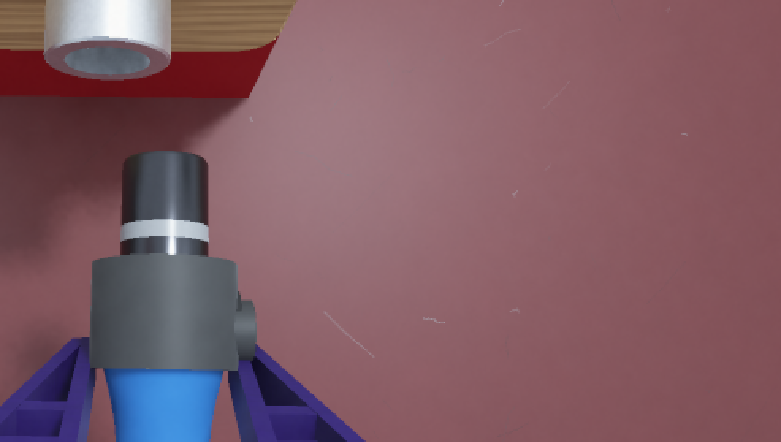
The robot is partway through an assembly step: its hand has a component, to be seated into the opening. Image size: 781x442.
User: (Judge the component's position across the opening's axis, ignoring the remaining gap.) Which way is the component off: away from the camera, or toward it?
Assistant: toward

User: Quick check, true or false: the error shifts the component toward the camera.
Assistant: True

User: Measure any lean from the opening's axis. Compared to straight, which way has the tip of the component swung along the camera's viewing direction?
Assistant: Away from the camera

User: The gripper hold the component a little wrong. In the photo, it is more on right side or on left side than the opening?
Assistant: Right side
